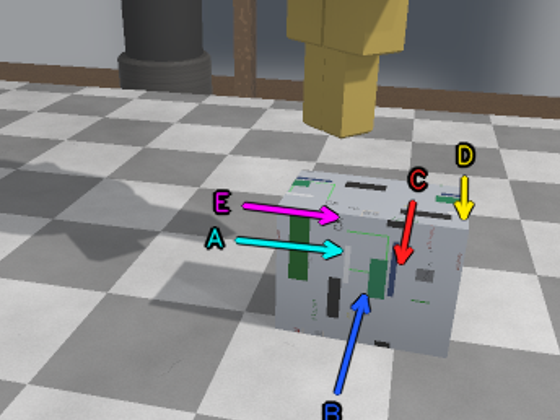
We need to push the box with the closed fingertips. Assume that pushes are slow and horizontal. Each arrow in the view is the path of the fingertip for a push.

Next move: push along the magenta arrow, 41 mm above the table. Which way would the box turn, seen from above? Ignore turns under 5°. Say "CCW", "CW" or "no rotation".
no rotation
